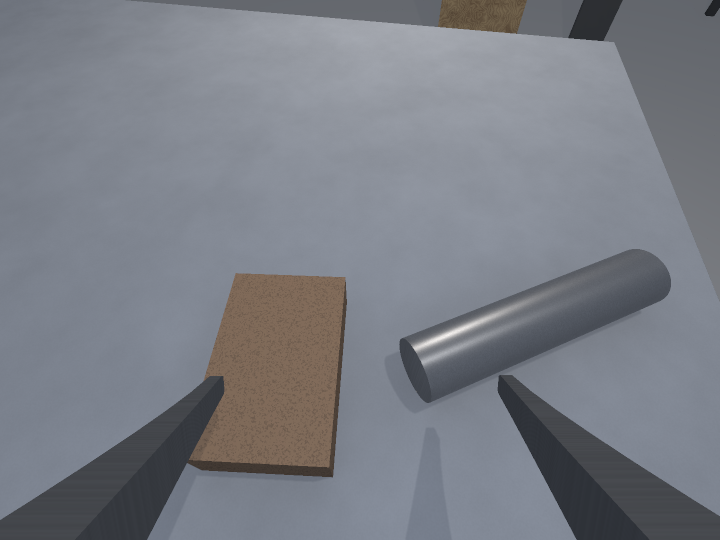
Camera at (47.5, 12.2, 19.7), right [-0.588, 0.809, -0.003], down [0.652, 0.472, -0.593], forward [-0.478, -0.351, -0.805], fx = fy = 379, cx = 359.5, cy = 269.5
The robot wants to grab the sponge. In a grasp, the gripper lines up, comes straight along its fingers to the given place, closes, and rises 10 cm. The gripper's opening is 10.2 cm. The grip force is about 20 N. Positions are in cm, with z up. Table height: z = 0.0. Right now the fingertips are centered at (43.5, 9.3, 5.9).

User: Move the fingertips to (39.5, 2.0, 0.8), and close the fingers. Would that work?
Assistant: Yes.

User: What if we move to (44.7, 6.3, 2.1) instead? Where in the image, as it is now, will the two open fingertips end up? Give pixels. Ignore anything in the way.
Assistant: (182, 396) and (402, 395)

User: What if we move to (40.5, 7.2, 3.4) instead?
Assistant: (255, 327) and (467, 327)

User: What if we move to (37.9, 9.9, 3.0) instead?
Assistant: (334, 321) and (539, 320)

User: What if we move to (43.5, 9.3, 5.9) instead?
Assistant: (224, 383) and (498, 382)

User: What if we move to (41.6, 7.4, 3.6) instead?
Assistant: (241, 346) and (462, 345)

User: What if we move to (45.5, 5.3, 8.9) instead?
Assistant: (62, 329) and (381, 329)

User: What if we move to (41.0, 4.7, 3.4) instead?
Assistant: (214, 308) and (418, 307)
